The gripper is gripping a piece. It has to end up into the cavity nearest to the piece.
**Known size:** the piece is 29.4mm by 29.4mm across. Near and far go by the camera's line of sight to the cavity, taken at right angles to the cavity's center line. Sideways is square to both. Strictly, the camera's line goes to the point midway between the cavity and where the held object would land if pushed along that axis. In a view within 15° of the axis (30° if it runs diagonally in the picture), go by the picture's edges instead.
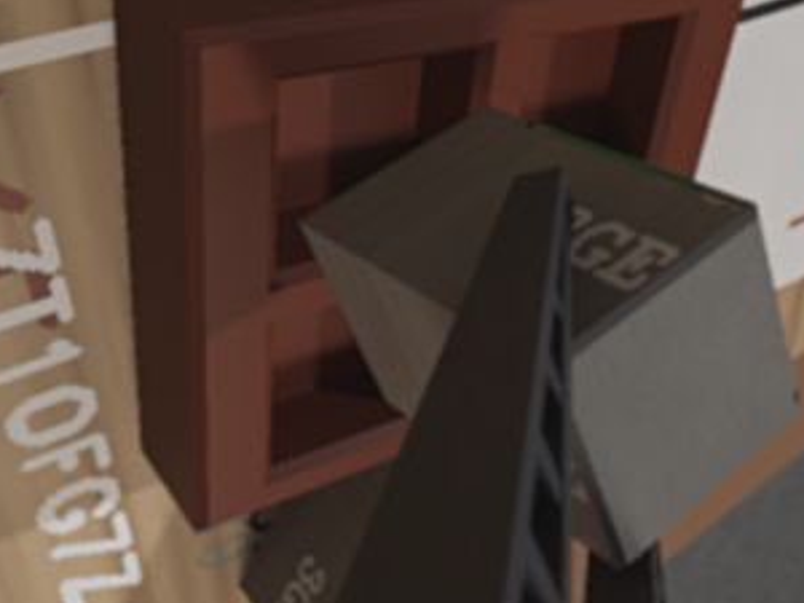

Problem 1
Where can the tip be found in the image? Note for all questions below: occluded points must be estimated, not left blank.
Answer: (432, 252)

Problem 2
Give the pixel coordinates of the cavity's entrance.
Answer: (383, 166)

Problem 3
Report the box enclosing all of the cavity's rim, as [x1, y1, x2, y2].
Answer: [281, 54, 485, 278]

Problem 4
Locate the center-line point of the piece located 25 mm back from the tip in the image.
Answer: (545, 314)

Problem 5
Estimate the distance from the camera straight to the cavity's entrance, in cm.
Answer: 17.9 cm

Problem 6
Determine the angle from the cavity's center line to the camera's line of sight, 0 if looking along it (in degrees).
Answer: 45

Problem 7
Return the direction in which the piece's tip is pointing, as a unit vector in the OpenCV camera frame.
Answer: [-0.65, -0.33, 0.69]

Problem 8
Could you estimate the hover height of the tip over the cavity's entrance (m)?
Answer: 0.0207

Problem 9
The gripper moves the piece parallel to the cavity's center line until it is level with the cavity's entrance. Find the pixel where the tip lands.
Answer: (353, 173)

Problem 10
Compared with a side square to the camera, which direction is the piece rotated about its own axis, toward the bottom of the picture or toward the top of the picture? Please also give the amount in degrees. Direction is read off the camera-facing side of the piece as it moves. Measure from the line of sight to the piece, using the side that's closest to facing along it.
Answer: 33 degrees up

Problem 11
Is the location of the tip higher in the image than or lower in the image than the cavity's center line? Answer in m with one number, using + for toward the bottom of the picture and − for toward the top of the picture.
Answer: 0.0037

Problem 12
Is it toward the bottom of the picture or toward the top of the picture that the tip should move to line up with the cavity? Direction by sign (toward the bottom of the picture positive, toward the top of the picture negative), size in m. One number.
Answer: -0.0037

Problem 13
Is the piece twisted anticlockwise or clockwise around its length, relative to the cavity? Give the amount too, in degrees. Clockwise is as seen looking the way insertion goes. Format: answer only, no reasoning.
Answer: 19 degrees anticlockwise

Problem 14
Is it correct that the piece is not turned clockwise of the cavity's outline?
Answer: Yes

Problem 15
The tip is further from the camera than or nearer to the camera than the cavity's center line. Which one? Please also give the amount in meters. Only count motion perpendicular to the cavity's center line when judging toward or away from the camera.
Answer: 0.0030 m nearer

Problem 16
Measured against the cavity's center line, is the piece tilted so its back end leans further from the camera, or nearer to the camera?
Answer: Nearer

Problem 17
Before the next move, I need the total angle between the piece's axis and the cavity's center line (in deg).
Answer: 17
